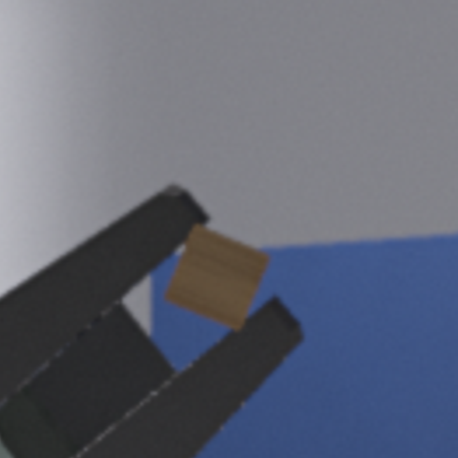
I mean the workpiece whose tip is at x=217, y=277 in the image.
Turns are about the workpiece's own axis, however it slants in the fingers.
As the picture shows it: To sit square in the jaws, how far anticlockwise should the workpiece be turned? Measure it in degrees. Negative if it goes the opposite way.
-27
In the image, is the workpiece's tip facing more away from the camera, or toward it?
toward
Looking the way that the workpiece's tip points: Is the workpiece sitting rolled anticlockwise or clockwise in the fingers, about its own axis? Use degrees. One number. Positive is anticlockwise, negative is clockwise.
-27
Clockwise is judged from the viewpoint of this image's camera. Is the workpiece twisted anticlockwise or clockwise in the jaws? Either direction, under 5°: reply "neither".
anticlockwise
